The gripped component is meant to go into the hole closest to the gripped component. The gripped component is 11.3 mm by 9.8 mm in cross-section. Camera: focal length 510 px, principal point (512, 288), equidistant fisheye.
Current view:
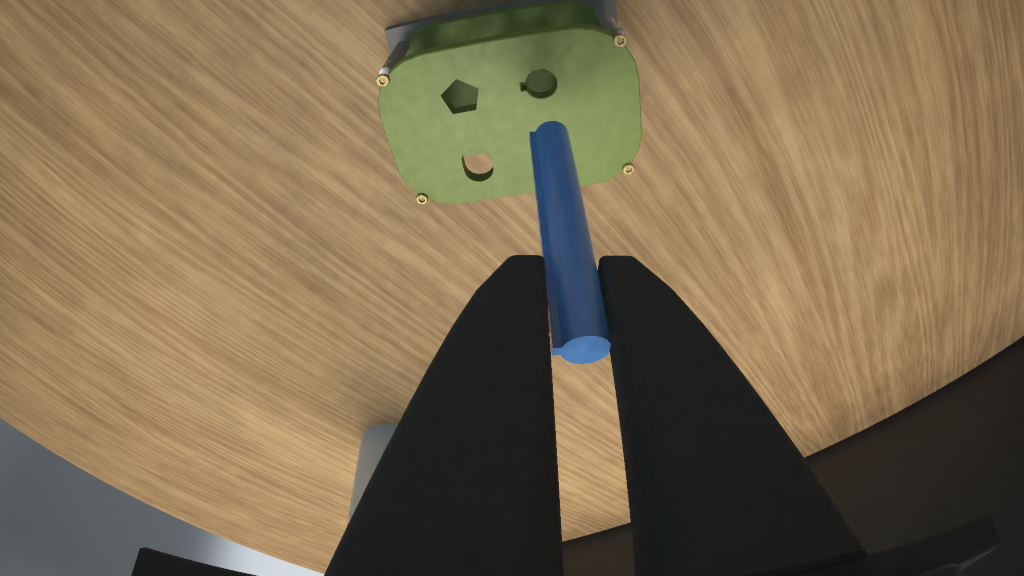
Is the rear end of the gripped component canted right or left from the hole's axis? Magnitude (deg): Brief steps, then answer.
Tip at (551, 135)
50 mm back along its center line: (572, 261)
If it were straight, that would be at (568, 244)
The difference has a component of 2.5 px right
At about 4.66 px/mm, that's 2.5 / 4.66 = 0.5 mm
Its rear end leans asin(0.5 / 50) = 1° that way, so its tip points left
So: right, 1°
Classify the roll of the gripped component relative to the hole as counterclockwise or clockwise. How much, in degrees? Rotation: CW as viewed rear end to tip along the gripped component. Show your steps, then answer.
Across its tip, its midline runs from (532, 135) to (571, 135)
Matched to the hole, that would run from (532, 137) to (571, 132)
So it's rolled about 10° clockwise
So: clockwise, 10°
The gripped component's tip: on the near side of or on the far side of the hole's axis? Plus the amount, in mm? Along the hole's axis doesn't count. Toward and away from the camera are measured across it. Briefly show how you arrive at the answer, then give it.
Tip at (551, 135), hole at (541, 84)
Gap along the axis ≈ 21.8 mm
Pushed straight in, it lands at (546, 104)
Its miss has a component of 21.1 px to the far side
Scale that way ≈ 2.81 px/mm
Offset = 21.1 / 2.81 = 7.5 mm
So: far side, 7.5 mm
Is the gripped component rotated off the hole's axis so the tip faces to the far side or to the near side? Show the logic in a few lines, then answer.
If it were straight, the gripped component would be seen about 28° from end-on
It's seen about 33° from end-on
Its rear end leans 33 - 28 = 5° to the far side, so its tip points to the near side
So: near side
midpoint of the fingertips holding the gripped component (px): (571, 267)
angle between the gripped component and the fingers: 9°
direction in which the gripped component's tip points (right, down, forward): [-0.04, -0.77, 0.64]
